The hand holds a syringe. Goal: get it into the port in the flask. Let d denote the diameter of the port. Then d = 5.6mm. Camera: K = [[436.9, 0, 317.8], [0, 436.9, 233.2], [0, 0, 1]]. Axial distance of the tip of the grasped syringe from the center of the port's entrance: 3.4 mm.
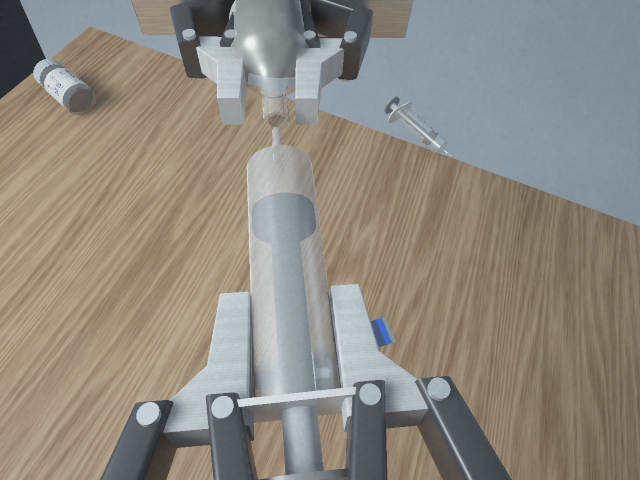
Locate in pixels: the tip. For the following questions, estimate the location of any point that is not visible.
(276, 130)
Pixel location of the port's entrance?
(276, 120)
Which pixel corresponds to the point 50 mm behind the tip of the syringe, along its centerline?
(287, 260)
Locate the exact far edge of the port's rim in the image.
(277, 126)
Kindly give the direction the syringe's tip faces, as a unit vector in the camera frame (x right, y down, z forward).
[-0.11, -0.85, 0.52]
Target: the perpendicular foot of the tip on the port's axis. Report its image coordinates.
(277, 128)
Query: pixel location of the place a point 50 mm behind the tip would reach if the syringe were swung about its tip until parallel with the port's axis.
(287, 260)
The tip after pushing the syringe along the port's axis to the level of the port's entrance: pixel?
(275, 123)
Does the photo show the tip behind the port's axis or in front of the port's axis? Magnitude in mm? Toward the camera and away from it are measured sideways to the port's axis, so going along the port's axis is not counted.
Behind, 1.0 mm
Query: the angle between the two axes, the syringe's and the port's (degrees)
0°
